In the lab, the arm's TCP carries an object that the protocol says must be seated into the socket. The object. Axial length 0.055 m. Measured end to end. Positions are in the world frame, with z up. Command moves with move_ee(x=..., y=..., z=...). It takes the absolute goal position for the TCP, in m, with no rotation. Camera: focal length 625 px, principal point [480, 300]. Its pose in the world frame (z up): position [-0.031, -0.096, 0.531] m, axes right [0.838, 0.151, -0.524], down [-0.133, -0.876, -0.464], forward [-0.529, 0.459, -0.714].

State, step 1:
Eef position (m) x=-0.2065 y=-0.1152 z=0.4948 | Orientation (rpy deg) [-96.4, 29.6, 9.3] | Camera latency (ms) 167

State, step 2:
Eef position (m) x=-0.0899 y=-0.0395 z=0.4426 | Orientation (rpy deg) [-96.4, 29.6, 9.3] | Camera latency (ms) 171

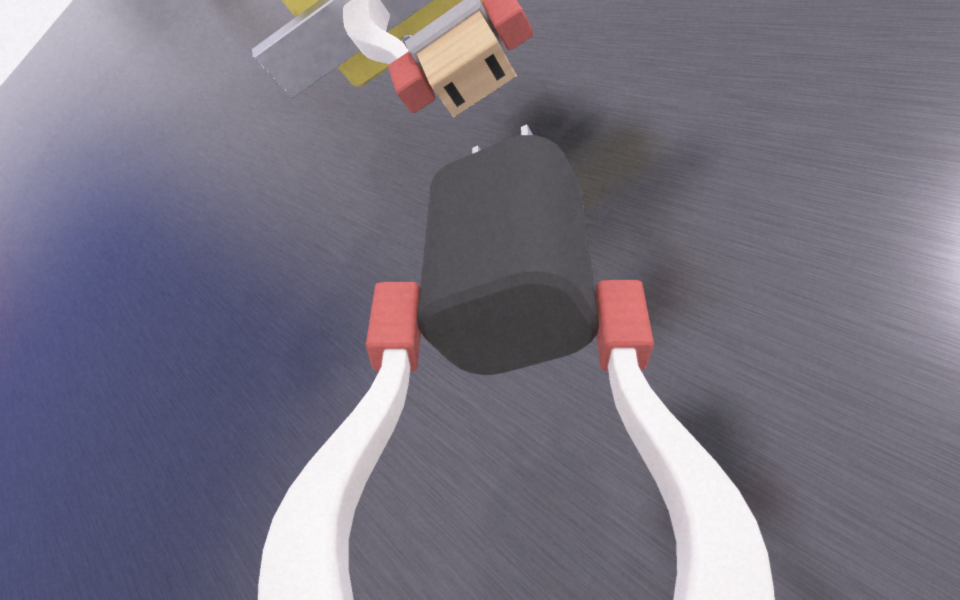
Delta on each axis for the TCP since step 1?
x=0.1166 y=0.0757 z=-0.0522
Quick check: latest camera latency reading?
171 ms
